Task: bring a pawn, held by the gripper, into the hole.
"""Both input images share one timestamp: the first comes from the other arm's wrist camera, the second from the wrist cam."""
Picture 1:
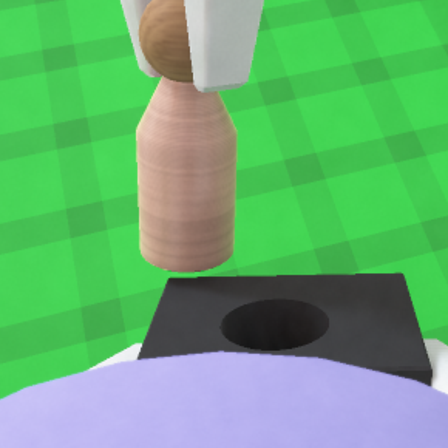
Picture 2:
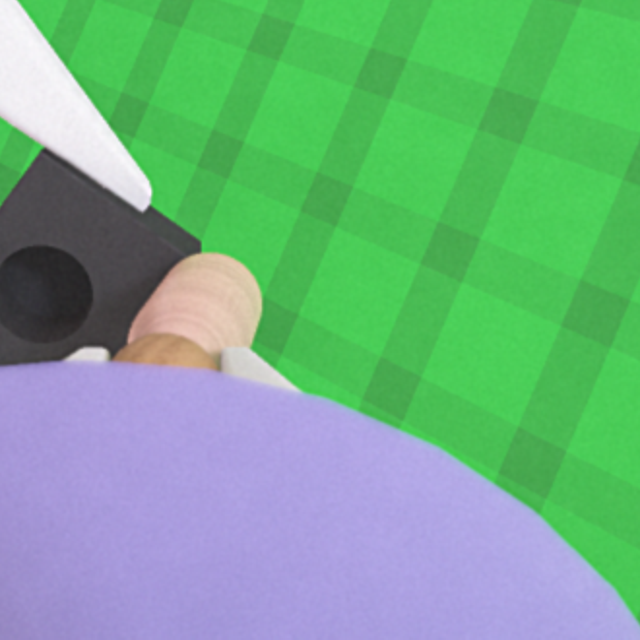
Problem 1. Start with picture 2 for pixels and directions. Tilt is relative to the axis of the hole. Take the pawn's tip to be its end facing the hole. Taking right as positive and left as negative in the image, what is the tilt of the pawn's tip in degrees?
9°
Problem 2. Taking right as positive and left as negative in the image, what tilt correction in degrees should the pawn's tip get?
-9°
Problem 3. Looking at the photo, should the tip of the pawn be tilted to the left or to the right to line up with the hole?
To the left.
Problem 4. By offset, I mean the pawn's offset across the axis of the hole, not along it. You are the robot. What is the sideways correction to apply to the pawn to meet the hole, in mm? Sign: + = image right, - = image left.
-34 mm
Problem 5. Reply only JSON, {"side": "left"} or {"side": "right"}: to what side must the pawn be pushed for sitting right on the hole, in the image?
{"side": "left"}
